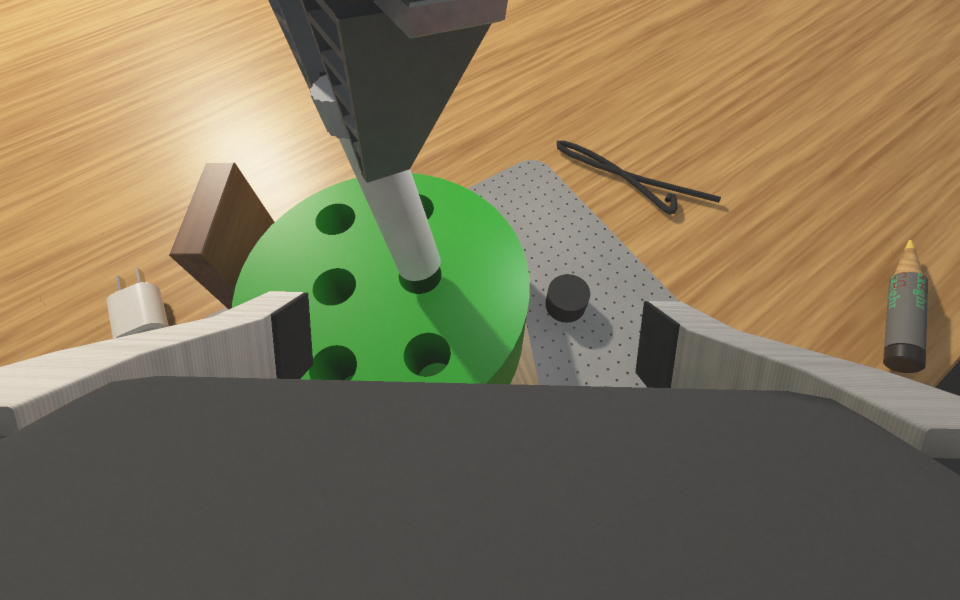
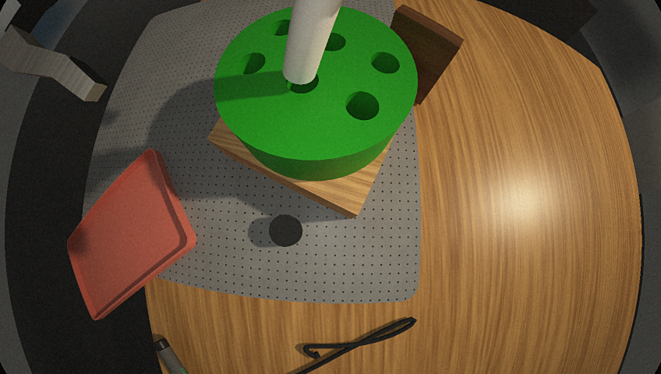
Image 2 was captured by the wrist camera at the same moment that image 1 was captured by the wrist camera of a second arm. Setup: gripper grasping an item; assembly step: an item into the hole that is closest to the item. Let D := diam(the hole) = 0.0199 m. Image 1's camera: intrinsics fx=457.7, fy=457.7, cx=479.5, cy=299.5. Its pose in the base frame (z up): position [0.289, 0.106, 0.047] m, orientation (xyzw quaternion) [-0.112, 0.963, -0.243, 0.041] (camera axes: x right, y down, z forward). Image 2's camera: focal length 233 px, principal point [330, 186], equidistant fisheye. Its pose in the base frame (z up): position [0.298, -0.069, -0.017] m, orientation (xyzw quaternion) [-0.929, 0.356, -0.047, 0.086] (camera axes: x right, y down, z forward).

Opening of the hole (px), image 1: [420, 275]
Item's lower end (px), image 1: [420, 265]
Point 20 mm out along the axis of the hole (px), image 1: [413, 250]
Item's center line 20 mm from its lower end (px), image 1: [407, 232]
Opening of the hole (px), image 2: [302, 80]
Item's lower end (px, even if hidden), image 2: [299, 72]
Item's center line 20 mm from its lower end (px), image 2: [304, 48]
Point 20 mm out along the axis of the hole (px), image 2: [299, 58]
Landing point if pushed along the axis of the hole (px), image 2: [300, 81]
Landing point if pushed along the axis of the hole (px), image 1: [422, 276]

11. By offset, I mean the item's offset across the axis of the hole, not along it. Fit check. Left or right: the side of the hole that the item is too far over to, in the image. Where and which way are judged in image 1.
Right

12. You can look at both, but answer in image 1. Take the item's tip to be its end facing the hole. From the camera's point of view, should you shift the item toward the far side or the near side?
The far side

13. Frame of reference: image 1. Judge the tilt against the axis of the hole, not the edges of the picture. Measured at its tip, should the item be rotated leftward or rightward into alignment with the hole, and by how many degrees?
Leftward, 5°

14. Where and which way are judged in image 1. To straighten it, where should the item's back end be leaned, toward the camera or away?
It should be leaned toward the camera.
